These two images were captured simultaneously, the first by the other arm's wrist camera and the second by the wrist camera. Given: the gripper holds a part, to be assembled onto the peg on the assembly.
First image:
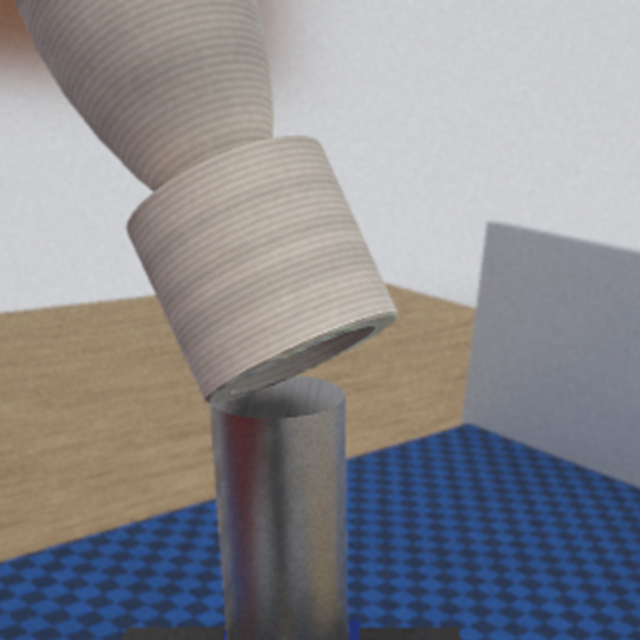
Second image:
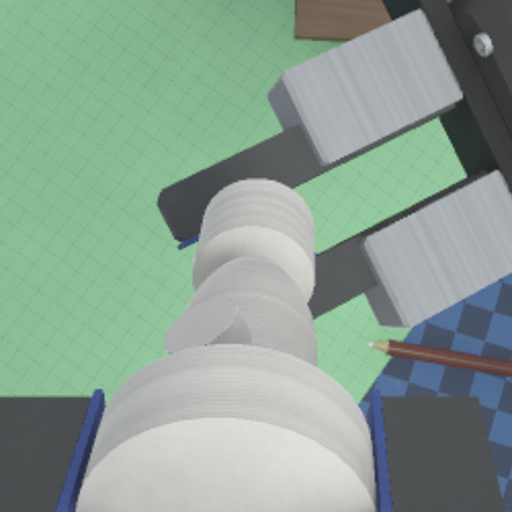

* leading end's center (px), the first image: (303, 361)
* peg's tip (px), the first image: (277, 395)
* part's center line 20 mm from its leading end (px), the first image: (210, 158)
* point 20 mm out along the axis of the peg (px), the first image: (267, 183)
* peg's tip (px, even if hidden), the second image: (236, 258)
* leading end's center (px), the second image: (258, 228)
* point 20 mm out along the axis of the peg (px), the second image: (243, 257)
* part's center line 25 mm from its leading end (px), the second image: (250, 309)
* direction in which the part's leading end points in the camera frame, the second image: [0.02, -0.53, 0.84]
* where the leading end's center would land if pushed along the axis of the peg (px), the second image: (256, 229)
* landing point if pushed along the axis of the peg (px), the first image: (304, 414)

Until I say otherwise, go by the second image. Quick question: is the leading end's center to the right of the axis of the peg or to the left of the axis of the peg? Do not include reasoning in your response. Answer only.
right

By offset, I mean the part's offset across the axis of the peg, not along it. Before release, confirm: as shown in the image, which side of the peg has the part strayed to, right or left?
Right

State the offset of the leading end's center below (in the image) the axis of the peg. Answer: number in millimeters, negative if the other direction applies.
-5

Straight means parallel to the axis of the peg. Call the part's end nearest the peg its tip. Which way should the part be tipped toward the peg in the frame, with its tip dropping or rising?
dropping

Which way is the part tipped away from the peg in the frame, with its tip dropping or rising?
rising

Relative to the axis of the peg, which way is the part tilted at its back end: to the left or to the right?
left

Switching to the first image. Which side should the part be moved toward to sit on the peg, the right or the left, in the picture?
left

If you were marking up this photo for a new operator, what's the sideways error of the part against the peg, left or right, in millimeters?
Right, 3 mm
